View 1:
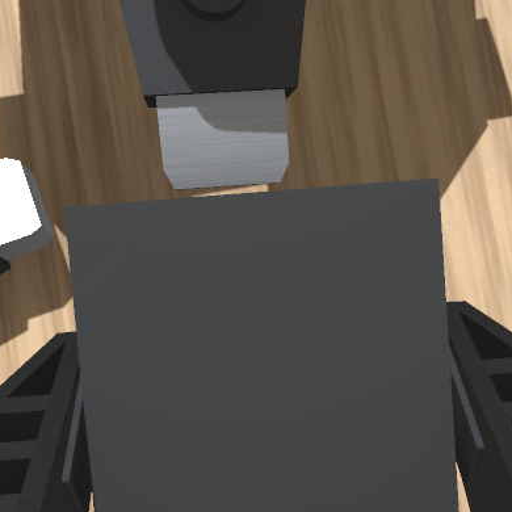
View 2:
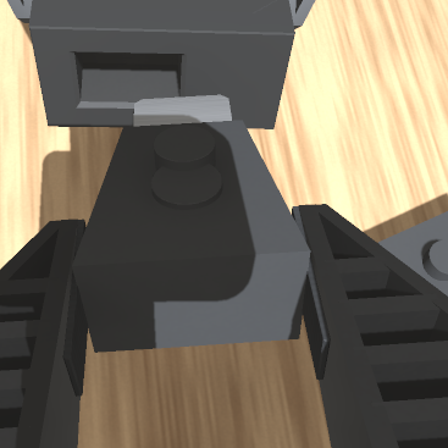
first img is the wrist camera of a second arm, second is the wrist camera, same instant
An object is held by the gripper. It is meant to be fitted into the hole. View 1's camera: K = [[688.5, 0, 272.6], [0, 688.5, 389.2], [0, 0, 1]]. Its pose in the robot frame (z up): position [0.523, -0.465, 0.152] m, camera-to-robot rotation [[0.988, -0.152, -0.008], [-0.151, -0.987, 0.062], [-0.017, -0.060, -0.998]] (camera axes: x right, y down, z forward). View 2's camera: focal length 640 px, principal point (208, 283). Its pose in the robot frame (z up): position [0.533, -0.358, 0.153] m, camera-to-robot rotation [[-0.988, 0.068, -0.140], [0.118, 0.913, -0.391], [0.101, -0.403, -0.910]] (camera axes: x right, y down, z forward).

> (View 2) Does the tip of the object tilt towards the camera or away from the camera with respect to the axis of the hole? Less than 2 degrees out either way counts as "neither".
away
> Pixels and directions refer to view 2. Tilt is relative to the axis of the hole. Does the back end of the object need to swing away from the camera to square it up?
Yes
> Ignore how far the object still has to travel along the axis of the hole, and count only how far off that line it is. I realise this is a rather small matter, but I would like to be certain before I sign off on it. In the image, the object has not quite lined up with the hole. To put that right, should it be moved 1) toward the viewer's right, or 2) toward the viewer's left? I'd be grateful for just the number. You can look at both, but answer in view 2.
2
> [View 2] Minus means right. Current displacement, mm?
-9 mm
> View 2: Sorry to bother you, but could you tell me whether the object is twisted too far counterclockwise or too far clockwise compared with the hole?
Counterclockwise
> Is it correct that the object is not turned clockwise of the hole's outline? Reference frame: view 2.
Yes
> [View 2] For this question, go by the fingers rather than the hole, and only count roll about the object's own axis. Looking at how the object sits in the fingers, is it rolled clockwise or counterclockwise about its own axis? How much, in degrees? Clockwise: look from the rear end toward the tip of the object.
0.0 degrees
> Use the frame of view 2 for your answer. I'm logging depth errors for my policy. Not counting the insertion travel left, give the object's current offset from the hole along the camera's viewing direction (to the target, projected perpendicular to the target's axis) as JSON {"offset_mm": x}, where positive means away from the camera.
{"offset_mm": 4}
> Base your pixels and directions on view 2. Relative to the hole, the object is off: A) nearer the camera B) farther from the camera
B
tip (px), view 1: (226, 186)
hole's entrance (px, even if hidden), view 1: (298, 206)
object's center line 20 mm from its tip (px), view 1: (213, 24)
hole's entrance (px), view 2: (129, 81)
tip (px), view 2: (182, 116)
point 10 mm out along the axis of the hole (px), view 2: (129, 123)
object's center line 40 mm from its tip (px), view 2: (192, 277)
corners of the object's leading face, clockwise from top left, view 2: (141, 99), (220, 94), (221, 132), (146, 136)
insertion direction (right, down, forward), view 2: [-0.06, -0.85, 0.52]
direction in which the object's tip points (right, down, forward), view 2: [-0.06, -0.73, 0.68]
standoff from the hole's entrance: 4 mm
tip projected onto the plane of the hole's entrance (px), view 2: (181, 99)
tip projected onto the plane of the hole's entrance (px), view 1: (229, 217)
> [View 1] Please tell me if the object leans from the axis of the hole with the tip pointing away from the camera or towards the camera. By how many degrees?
away, 11.6 degrees
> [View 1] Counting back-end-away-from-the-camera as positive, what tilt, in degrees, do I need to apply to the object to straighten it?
11.6 degrees
